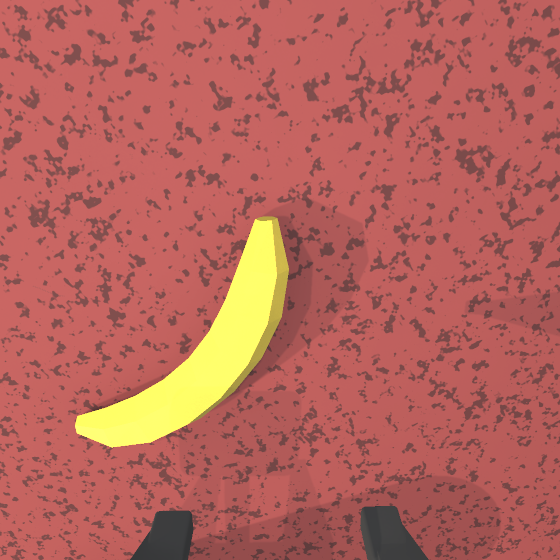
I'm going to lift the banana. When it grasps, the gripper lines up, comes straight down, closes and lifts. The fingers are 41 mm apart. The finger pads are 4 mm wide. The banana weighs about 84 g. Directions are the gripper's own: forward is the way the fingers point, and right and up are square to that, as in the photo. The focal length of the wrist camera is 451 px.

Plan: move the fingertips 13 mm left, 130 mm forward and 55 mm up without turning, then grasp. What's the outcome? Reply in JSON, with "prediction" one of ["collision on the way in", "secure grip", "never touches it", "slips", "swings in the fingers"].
{"prediction": "never touches it"}

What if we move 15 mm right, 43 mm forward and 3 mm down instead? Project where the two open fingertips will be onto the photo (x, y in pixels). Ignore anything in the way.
(257, 416) and (379, 414)

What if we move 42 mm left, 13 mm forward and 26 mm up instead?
(22, 401) and (187, 397)

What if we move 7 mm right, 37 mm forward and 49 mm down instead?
(239, 535) and (352, 532)
